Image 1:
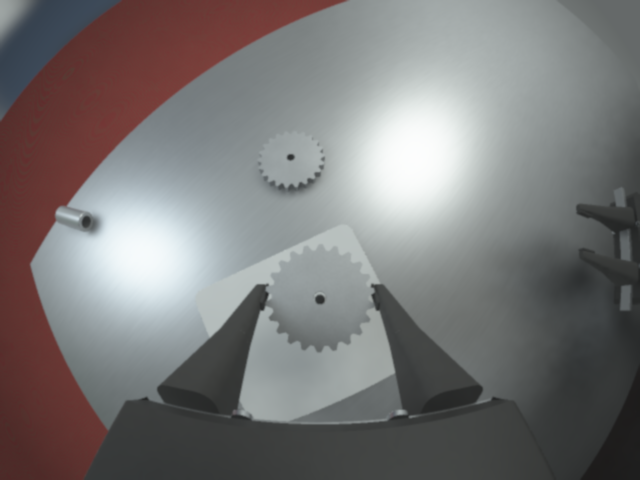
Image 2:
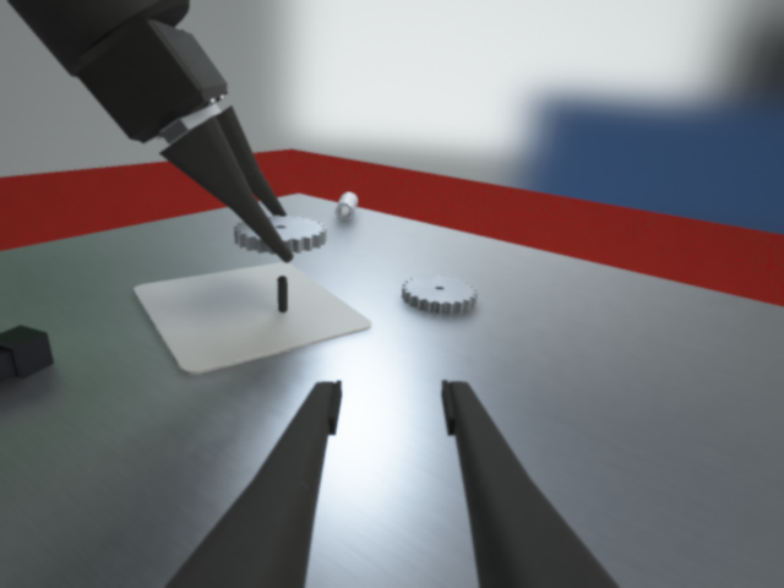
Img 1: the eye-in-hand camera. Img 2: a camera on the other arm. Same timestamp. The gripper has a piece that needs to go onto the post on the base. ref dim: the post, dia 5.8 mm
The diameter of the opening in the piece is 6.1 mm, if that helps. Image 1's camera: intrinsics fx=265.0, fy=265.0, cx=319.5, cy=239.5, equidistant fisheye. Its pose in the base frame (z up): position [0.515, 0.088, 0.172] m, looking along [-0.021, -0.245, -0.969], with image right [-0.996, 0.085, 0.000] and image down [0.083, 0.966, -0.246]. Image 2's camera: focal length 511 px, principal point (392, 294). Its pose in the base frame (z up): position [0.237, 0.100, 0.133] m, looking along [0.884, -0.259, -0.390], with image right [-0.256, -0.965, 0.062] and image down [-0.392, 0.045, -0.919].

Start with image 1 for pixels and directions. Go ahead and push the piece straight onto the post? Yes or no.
Yes. It's lined up and straight, so slide it straight on.
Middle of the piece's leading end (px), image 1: (319, 298)
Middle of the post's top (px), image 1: (319, 299)
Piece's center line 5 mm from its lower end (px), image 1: (319, 298)
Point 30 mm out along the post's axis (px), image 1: (319, 297)
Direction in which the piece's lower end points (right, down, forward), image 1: [0.00, 0.24, 0.97]
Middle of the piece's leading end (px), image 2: (281, 240)
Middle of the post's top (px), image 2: (282, 276)
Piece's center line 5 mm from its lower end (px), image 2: (280, 231)
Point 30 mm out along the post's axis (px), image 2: (281, 225)
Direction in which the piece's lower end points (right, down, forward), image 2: [-0.06, 0.92, 0.39]
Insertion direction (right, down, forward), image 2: [-0.06, 0.92, 0.39]
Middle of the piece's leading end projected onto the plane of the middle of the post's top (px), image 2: (282, 276)
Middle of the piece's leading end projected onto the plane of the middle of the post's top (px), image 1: (319, 299)

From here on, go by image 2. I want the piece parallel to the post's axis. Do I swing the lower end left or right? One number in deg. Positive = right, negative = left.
0
